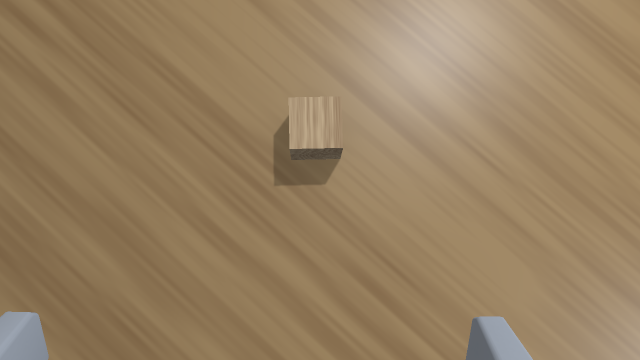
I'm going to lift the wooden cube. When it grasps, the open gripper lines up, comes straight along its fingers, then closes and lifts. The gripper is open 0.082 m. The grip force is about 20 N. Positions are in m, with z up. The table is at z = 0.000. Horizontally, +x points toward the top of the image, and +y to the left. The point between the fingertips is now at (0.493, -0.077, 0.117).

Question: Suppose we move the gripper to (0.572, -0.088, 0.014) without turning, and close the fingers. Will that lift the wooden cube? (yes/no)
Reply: yes

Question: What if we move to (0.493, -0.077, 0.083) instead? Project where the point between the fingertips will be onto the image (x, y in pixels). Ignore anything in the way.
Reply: (269, 323)

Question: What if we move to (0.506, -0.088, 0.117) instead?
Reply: (316, 270)
